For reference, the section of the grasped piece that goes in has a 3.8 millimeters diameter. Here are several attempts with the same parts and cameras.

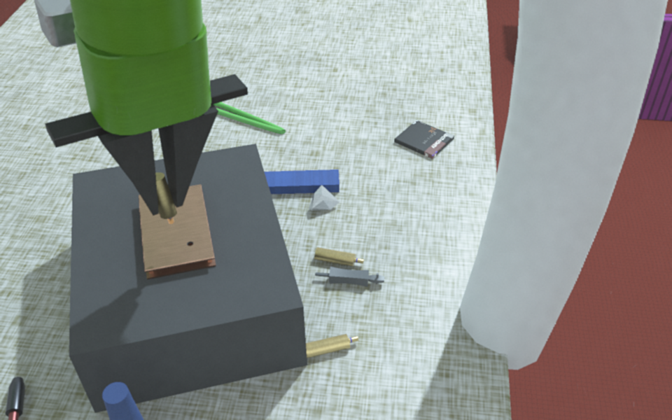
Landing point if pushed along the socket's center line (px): [177, 246]

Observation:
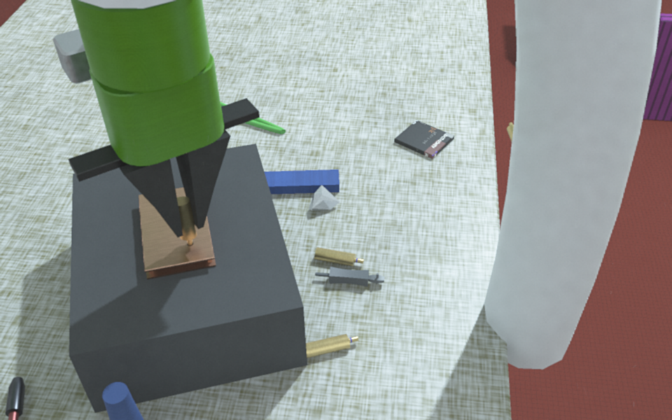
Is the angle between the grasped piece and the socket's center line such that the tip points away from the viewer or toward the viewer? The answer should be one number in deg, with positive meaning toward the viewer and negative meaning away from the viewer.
0
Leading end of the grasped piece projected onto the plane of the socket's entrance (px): [190, 243]

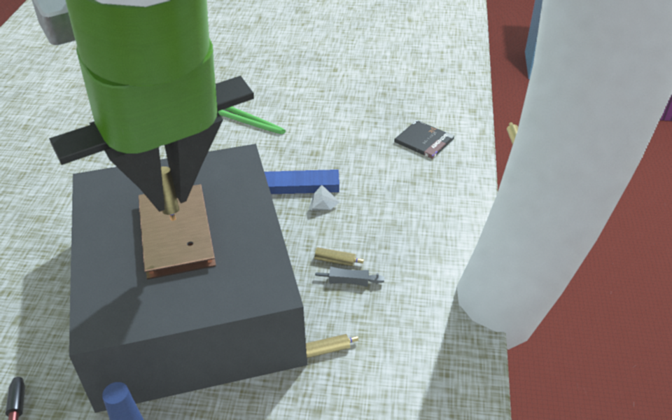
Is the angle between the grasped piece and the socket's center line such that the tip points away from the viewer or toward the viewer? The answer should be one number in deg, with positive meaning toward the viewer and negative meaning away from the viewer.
5
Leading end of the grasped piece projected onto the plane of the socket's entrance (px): [179, 245]

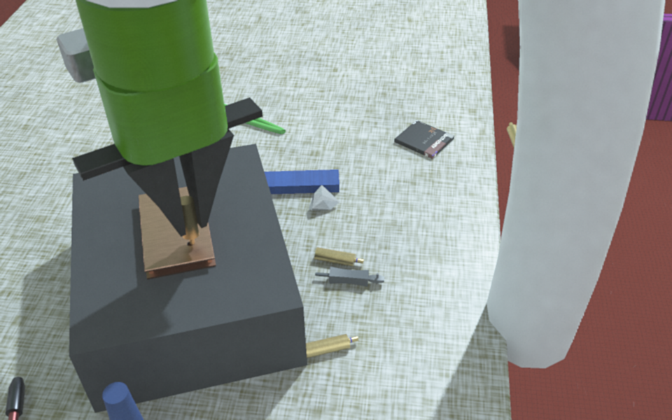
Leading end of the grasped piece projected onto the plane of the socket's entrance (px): [192, 242]

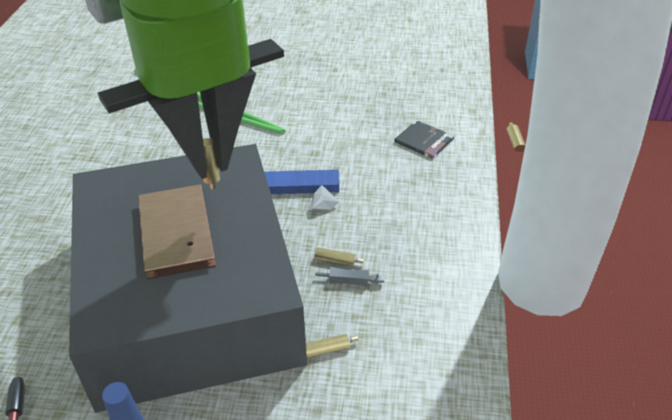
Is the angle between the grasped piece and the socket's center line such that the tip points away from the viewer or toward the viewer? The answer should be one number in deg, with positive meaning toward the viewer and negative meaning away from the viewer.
0
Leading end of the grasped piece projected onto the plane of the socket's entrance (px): [217, 213]
